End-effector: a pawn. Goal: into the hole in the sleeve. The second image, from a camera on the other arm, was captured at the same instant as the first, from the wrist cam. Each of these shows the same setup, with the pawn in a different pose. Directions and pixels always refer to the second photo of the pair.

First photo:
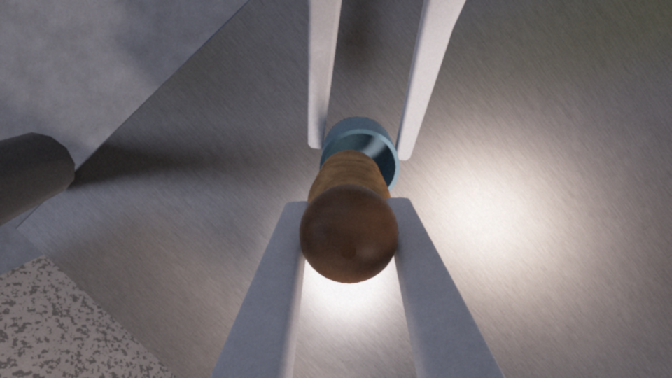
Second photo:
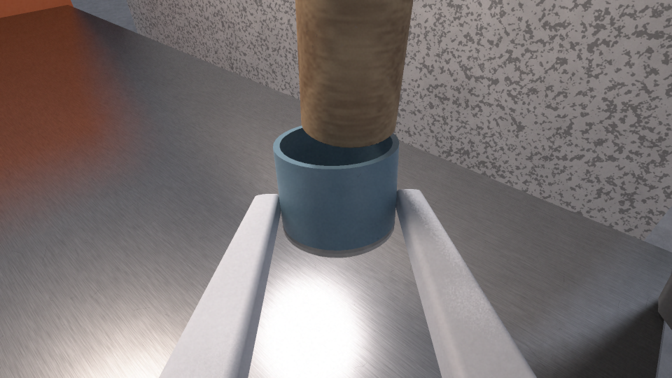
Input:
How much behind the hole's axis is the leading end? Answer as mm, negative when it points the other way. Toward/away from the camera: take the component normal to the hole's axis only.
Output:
4.3

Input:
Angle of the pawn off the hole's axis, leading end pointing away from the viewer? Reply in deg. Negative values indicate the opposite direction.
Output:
11

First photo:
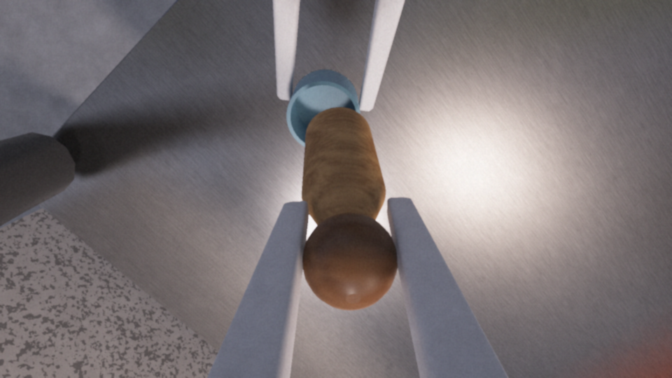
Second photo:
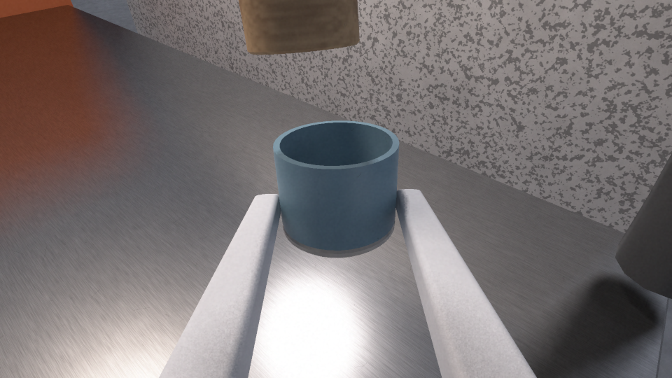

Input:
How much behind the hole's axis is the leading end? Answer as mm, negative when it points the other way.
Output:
-1.1

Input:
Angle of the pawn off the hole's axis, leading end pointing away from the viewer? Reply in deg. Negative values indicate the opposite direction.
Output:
-5

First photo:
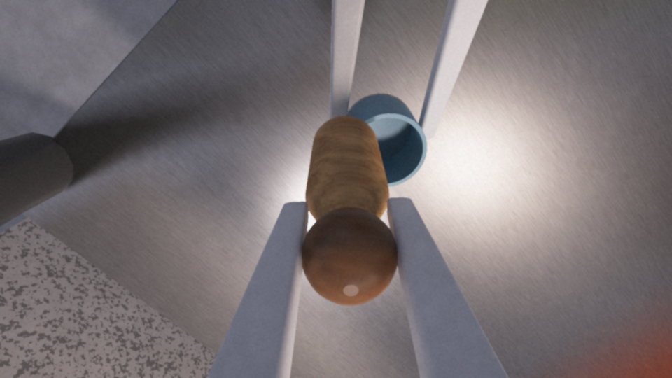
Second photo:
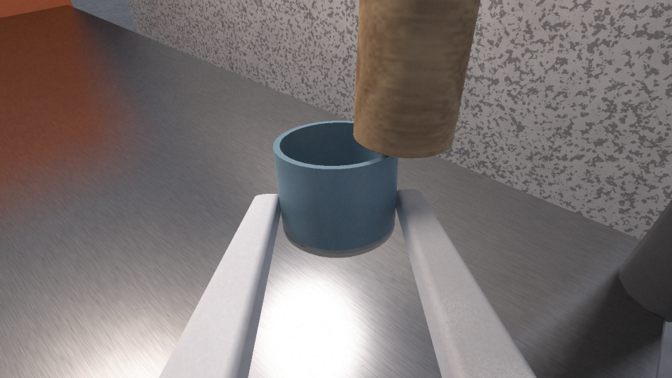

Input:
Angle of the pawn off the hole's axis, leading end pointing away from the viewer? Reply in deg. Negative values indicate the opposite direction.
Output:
1

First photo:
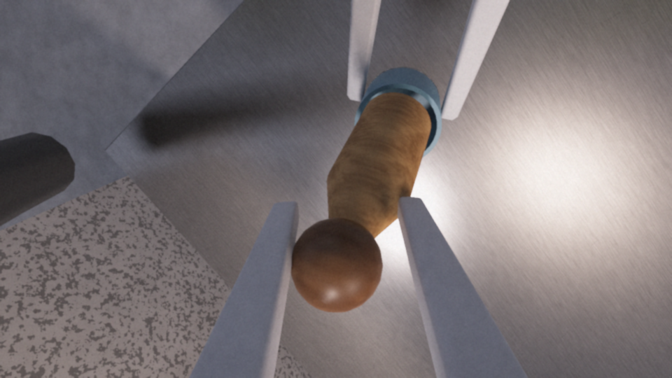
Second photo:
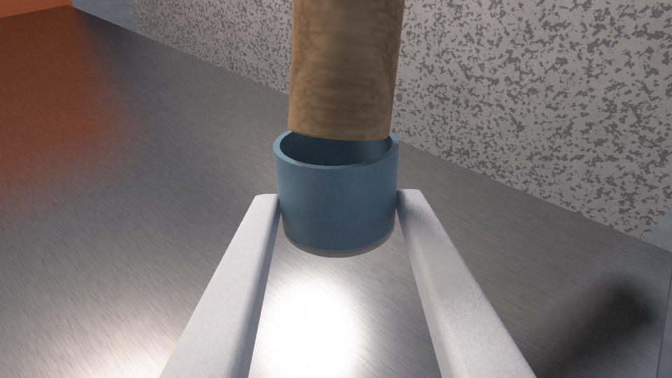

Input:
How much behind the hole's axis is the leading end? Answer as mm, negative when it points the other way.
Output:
-2.5

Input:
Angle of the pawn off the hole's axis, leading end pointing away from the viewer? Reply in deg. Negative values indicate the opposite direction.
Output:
-13

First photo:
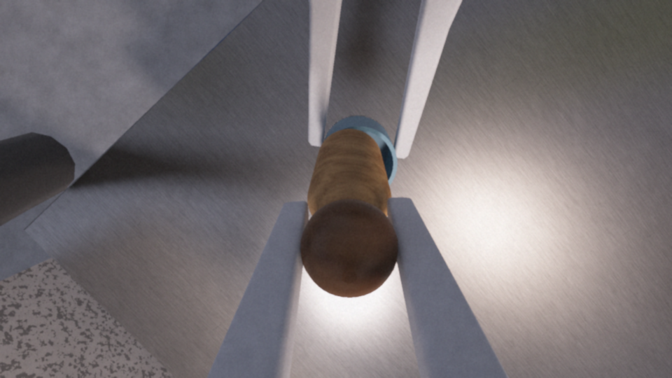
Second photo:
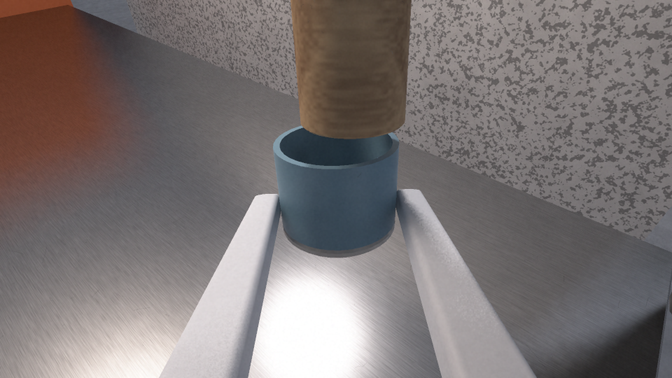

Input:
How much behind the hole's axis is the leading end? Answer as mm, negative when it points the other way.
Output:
-3.3

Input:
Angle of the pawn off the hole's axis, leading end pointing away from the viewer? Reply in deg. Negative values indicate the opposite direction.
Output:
-1

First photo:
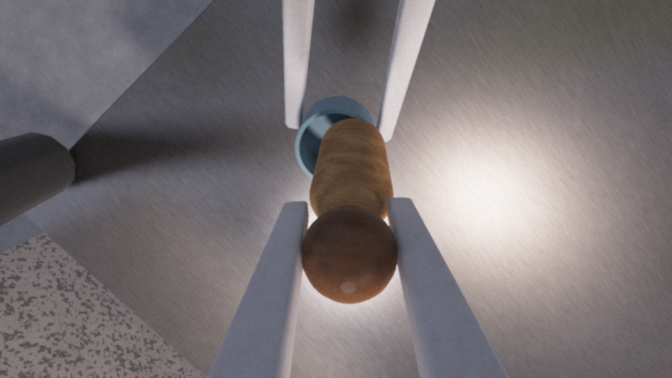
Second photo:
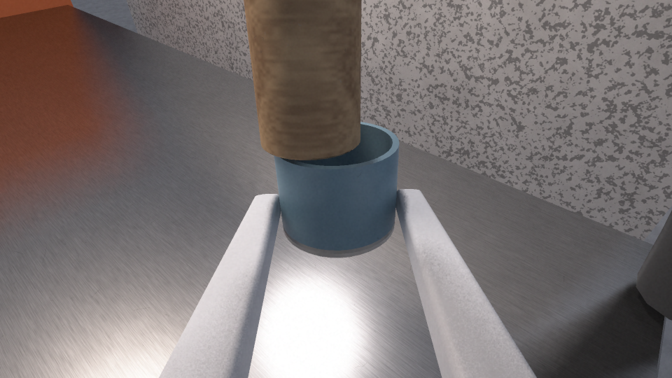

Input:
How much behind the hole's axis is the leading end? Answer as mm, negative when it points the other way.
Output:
-1.2

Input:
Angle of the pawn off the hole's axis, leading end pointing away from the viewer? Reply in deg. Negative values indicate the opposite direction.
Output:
-2
